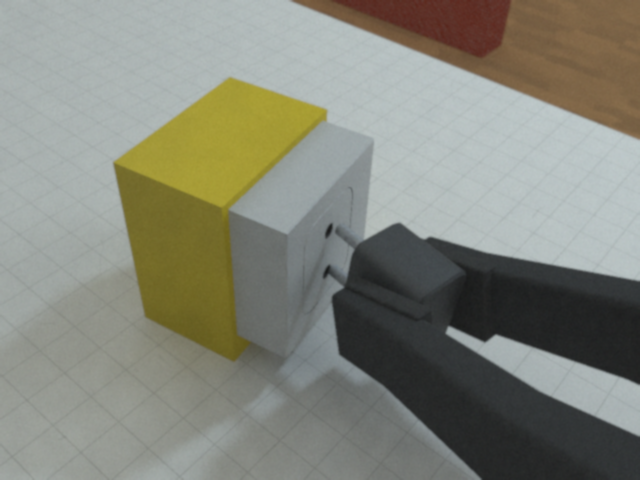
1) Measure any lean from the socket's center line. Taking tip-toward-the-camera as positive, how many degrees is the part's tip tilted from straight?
-10.5 degrees
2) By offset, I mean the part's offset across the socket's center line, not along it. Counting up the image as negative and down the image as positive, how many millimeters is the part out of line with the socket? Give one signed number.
-1.9 mm
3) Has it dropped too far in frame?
No
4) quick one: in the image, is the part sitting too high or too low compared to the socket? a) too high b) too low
a
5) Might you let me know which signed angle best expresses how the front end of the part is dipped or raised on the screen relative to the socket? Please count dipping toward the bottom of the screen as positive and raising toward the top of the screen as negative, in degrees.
-15.5°
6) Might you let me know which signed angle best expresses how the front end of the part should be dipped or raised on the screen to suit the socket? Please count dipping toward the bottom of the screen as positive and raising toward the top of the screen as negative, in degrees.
+15.5°
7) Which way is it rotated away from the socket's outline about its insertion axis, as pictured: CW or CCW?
CW
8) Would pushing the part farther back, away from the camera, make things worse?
Yes
